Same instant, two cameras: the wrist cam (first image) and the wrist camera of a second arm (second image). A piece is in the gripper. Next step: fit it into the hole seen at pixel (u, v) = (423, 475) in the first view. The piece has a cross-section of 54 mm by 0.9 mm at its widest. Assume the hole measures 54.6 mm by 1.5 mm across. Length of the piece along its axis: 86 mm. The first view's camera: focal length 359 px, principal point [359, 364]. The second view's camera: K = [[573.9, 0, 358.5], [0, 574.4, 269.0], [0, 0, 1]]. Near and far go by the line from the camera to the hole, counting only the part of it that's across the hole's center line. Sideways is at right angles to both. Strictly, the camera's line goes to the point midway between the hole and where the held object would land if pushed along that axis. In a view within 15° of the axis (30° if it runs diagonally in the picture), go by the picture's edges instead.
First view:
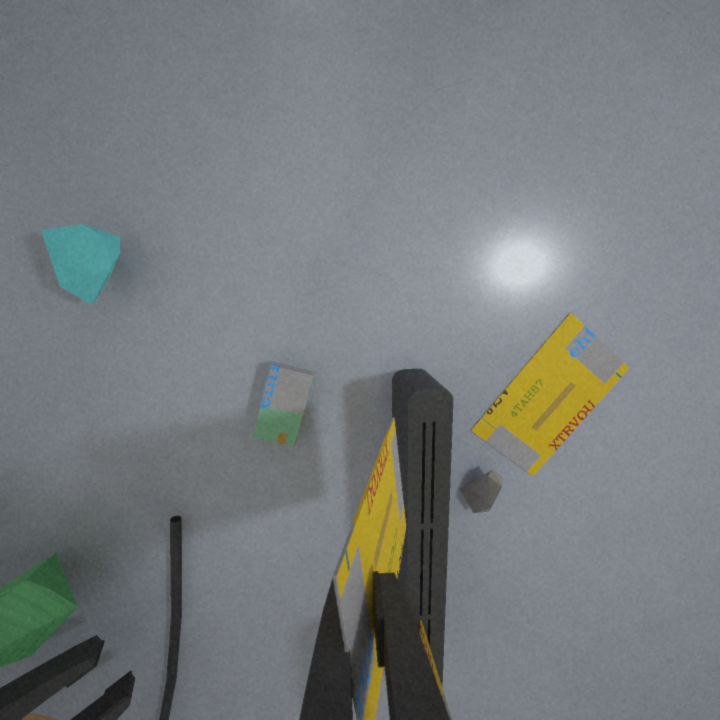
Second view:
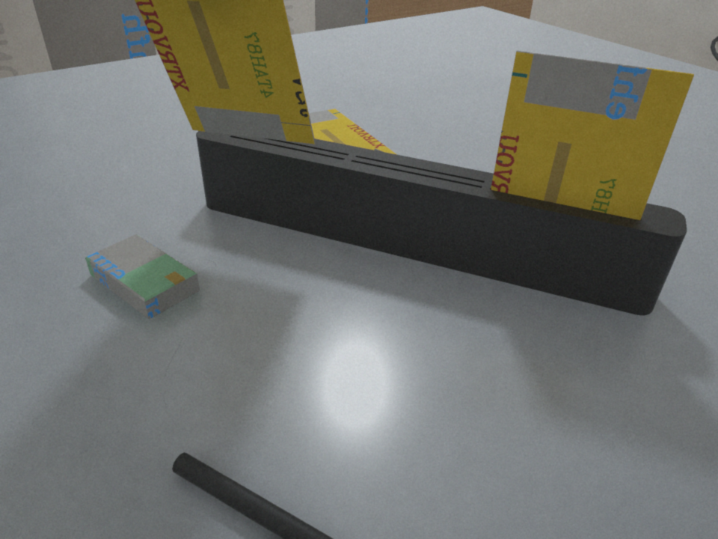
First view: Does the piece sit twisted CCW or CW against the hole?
It sits twisted 6° CCW.

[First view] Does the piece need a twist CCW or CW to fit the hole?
It needs a 6° twist CW.

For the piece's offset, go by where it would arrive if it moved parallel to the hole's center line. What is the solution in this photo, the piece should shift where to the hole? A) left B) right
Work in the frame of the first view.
B

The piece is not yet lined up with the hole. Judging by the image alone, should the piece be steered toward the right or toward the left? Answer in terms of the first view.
Toward the right

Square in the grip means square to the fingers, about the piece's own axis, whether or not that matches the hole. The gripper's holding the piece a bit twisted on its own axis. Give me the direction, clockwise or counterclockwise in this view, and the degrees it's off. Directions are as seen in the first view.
Counterclockwise, 6°

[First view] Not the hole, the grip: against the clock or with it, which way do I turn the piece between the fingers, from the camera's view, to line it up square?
with

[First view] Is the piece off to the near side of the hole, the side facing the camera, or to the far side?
near

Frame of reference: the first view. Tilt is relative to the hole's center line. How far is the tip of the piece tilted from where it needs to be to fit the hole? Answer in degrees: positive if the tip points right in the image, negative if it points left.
+18°
